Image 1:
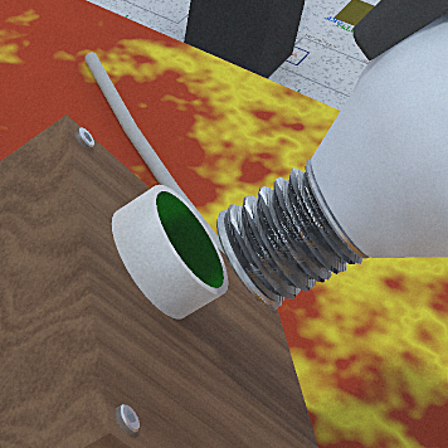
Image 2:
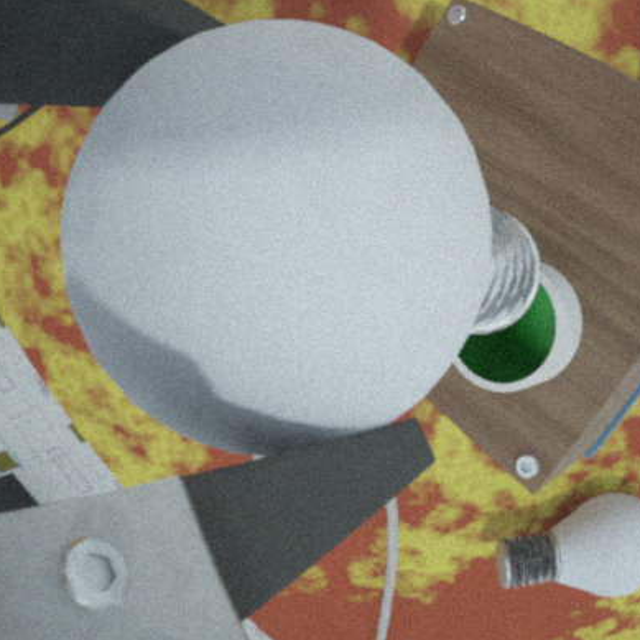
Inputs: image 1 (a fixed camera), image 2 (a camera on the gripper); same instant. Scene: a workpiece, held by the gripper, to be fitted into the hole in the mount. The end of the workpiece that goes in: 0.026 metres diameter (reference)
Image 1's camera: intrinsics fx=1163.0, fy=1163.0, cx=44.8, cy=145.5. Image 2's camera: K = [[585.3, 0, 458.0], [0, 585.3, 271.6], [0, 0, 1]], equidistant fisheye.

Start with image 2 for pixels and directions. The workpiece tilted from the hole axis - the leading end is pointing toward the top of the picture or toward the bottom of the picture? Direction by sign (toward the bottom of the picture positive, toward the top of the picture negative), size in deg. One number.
2
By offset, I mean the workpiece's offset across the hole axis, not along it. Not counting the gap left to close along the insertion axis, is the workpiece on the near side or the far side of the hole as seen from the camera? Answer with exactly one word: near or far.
near
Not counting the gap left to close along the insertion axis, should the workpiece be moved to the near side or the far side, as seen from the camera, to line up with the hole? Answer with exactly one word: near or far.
far
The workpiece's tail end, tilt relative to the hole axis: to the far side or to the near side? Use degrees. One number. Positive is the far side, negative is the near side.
-1
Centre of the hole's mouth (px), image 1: [190, 238]
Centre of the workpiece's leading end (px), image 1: [246, 260]
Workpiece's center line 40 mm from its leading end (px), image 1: [400, 174]
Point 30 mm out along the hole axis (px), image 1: [295, 173]
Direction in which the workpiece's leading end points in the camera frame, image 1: [-0.77, 0.50, 0.40]
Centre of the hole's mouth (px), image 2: [500, 324]
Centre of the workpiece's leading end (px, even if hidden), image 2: [485, 271]
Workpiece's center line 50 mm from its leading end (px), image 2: [317, 244]
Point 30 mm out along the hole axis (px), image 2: [426, 331]
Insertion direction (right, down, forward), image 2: [0.50, 0.04, 0.87]
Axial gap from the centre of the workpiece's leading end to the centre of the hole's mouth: 10 mm
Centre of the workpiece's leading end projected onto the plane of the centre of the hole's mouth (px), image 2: [506, 272]
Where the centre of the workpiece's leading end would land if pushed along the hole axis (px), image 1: [211, 281]
